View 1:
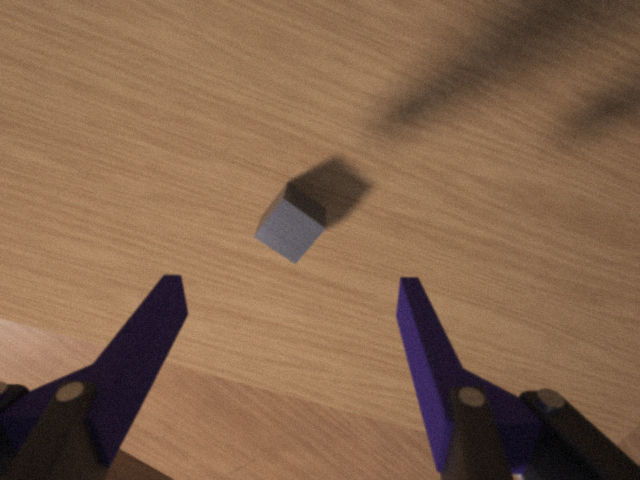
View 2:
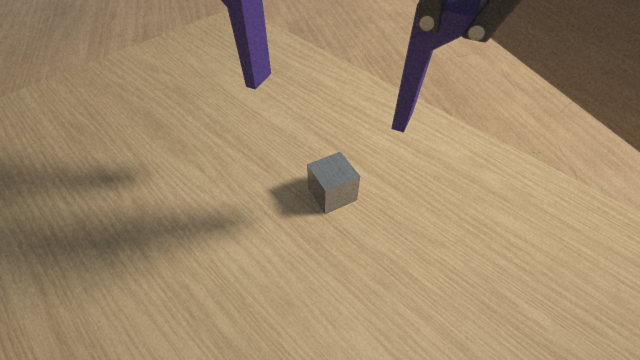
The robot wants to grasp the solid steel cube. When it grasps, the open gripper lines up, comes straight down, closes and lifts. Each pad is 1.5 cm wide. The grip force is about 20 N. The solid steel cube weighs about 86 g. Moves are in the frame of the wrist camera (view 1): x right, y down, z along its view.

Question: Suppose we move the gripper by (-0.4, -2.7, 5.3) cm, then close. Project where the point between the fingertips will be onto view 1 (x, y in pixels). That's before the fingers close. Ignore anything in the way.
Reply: (290, 219)

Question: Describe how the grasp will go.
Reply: It's held firmly, and lifts cleanly.

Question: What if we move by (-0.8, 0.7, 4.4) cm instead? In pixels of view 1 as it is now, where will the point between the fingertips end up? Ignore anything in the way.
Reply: (279, 298)

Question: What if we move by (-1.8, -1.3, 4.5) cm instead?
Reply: (256, 250)

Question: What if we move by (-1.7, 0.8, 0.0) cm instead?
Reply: (238, 321)

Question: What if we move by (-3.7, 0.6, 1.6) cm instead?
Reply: (191, 306)

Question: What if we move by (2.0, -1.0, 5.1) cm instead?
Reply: (345, 257)

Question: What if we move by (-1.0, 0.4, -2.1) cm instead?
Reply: (248, 322)

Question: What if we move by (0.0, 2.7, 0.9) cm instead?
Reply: (293, 371)

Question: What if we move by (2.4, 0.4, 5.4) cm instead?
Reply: (353, 287)
